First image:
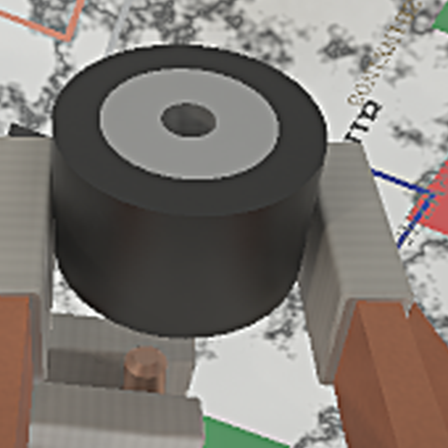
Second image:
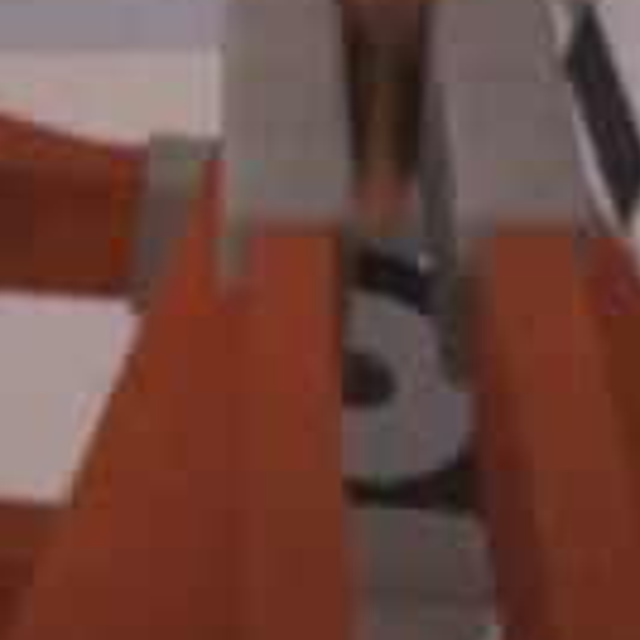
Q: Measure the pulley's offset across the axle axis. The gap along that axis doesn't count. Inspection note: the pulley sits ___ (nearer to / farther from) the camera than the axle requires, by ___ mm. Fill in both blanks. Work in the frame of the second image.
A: Farther from, 3 mm
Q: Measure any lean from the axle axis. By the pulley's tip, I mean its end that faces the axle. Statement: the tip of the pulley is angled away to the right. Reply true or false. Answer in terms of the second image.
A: true
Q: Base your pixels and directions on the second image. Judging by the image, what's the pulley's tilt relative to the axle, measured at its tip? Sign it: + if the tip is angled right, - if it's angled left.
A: 7°
